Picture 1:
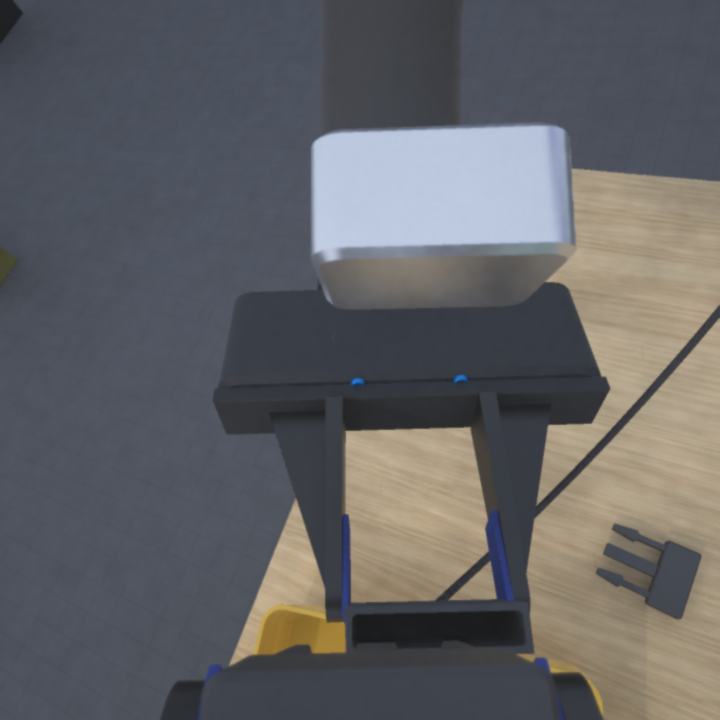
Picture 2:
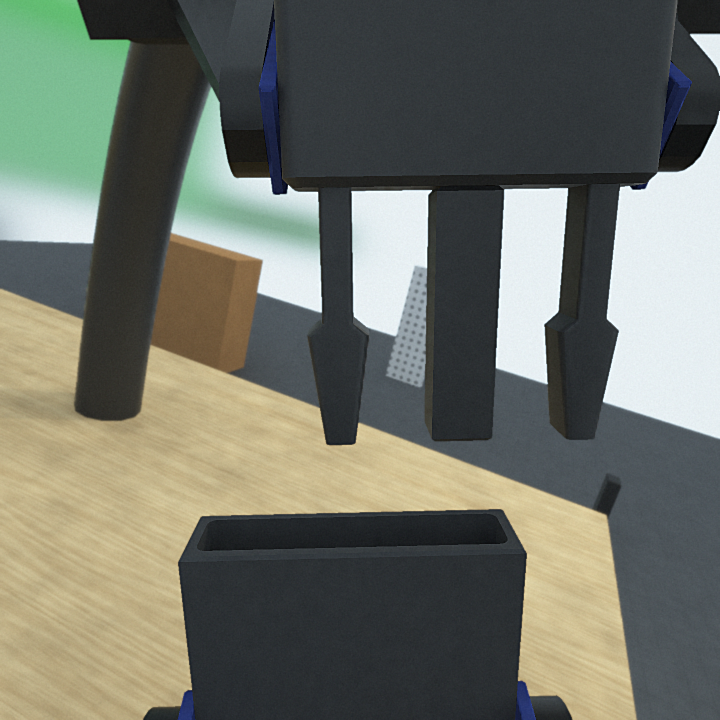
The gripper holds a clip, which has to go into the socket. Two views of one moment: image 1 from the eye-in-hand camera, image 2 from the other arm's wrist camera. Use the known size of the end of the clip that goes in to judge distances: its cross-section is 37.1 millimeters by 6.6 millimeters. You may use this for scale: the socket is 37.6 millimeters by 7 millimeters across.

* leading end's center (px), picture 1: (376, 661)
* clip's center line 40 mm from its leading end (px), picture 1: (378, 701)
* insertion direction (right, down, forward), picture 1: [0.03, 0.37, 0.93]
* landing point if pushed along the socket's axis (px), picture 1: (376, 654)
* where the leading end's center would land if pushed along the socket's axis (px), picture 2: (454, 510)
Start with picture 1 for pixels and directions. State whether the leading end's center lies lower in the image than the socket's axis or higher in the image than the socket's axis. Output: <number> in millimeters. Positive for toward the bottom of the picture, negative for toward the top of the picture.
4.9
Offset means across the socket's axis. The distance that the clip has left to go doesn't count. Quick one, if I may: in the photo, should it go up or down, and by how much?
Up, 4.9 mm
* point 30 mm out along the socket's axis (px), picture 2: (348, 291)
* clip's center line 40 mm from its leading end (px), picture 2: (467, 92)
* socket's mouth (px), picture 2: (352, 531)
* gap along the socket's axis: 11.1 mm
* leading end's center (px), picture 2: (456, 432)
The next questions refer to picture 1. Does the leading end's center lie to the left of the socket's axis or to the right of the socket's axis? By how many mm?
left, 13.5 mm
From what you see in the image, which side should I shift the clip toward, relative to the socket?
The right
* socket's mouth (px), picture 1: (438, 629)
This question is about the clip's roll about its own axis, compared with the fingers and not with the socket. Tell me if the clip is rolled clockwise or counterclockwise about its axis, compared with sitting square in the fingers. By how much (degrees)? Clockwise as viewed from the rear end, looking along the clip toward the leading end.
0°
